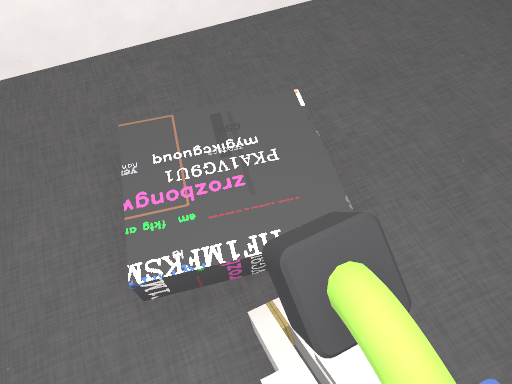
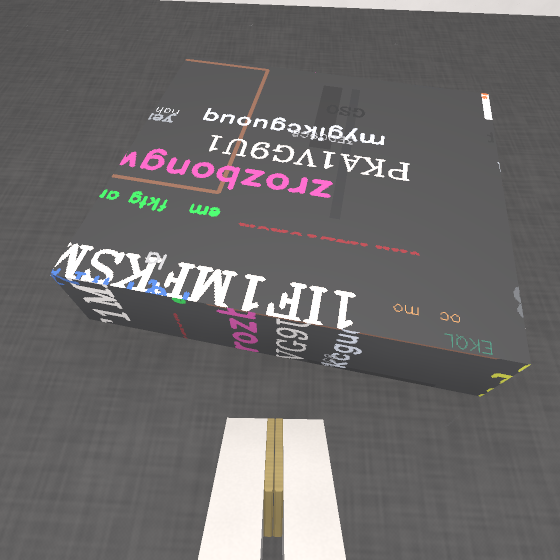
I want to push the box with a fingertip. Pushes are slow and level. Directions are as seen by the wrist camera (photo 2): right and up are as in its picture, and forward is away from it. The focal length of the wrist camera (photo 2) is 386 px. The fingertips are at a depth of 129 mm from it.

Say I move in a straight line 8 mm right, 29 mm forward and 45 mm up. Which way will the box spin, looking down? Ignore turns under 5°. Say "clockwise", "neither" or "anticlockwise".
neither
